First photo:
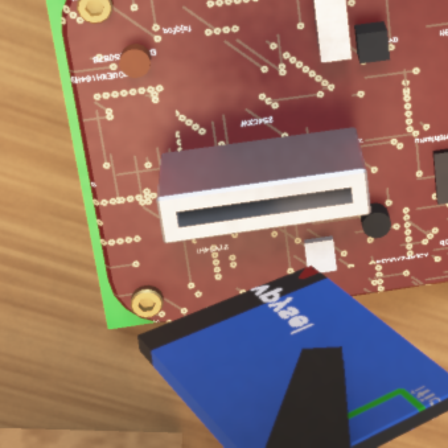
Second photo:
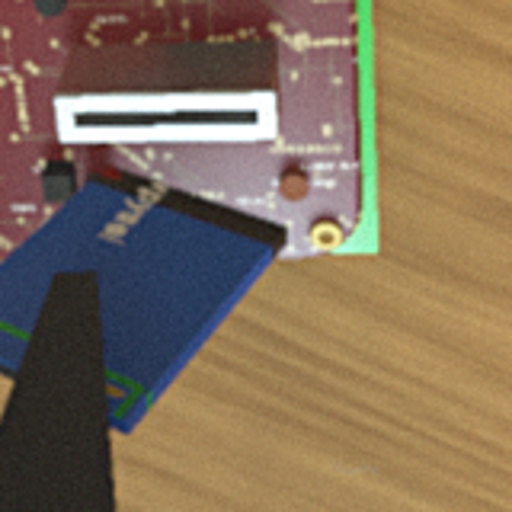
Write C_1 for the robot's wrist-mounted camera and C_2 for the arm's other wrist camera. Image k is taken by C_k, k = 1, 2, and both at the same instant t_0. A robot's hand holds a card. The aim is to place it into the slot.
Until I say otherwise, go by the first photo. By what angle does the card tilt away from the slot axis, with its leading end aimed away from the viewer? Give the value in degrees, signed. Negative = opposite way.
+3
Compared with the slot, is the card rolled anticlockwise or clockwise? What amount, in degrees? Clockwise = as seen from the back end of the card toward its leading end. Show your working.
Across its leading end, its midline runs from (137, 342) to (311, 271)
Matched to the slot, that would run from (138, 345) to (310, 268)
So it's rolled about 2° clockwise
So: clockwise, 2 degrees
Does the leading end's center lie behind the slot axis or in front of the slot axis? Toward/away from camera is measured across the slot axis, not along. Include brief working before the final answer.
The first photo: leading end at (228, 305), slot at (265, 207)
The second photo: leading end at (196, 200), slot at (165, 118)
Let g be the gap along the axis, d the offset away from the first photo's camera, and s the offset to the right in the first photo
s ≈ -5.4 mm
In the first photo it looks 11.4 mm out along the axis: 0.49 g + 0.87 d + 0.03 s = 11.4
In the second photo it looks 8.5 mm out along the axis: 0.54 g - 0.84 d + 0.12 s = 8.5
Solving: g = 20.0 mm, d = 2.0 mm
So: behind
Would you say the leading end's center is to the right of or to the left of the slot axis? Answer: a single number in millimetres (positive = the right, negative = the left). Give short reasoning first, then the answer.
Leading end at (228, 305), slot at (265, 207)
Gap along the axis ≈ 20.1 mm
Pushed straight in, it lands at (227, 222)
Its miss has a component of 38.8 px to the left
Scale that way ≈ 7.26 px/mm
Offset = 38.8 / 7.26 = 5.3 mm
So: -5.3
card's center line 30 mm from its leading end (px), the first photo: (363, 431)
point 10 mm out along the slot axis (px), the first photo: (268, 245)
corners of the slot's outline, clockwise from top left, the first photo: (175, 211), (351, 186), (353, 203), (178, 228)
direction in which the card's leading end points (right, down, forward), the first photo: [-0.57, -0.22, 0.79]
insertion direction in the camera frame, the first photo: [-0.13, -0.31, 0.94]
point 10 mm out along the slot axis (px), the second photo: (158, 162)
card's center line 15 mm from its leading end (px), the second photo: (122, 276)
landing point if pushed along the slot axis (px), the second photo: (206, 107)
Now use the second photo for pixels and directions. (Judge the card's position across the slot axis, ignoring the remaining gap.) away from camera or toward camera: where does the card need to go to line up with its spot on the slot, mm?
away from camera, 2.5 mm
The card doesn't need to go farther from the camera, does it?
Yes, it does.
